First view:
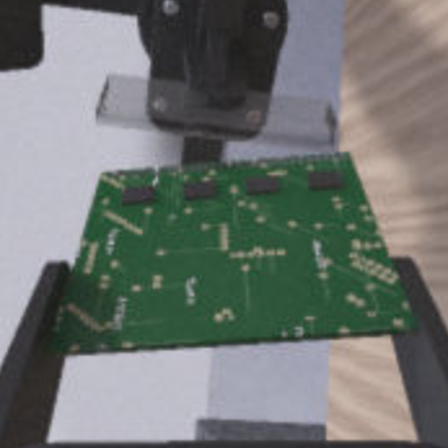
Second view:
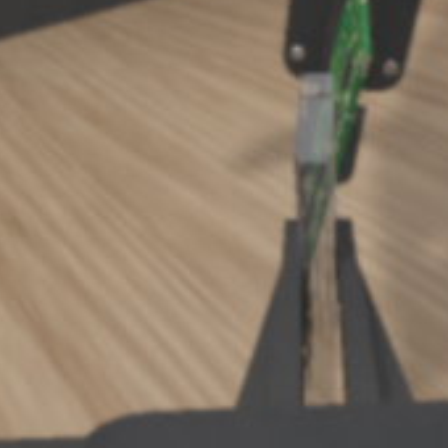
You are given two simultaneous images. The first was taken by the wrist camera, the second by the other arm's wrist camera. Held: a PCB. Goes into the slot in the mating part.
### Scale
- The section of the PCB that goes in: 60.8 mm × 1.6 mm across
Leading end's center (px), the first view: [224, 164]
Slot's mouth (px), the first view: [219, 130]
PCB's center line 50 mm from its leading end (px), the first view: [228, 306]
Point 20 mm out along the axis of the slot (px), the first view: [220, 169]
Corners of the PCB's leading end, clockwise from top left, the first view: [105, 170], [345, 151], [345, 157], [106, 176]
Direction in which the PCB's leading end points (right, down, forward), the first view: [0.01, -0.52, 0.86]
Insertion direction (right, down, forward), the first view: [0.01, -0.51, 0.86]
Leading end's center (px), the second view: [332, 177]
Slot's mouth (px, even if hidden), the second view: [322, 215]
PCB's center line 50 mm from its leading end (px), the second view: [335, 67]
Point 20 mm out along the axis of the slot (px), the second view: [324, 155]
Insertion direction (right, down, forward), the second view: [-0.03, 0.56, -0.83]
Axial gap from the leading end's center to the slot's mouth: 0.0138 m
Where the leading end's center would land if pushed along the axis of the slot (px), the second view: [332, 219]
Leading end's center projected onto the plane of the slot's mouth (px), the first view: [223, 138]
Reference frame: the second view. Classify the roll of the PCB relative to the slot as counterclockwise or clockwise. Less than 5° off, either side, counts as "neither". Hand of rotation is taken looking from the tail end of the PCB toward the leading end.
Counterclockwise
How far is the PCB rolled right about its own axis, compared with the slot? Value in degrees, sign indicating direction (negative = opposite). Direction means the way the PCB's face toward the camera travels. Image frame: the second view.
13
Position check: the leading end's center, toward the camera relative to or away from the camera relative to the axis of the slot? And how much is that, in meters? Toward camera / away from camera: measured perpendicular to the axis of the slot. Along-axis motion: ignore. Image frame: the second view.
Away, 0.0012 m
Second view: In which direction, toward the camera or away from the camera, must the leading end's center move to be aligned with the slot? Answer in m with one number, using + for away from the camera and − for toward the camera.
-0.0012
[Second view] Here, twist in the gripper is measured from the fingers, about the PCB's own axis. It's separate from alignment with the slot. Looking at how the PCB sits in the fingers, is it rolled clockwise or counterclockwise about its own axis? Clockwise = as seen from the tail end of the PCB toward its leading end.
Counterclockwise
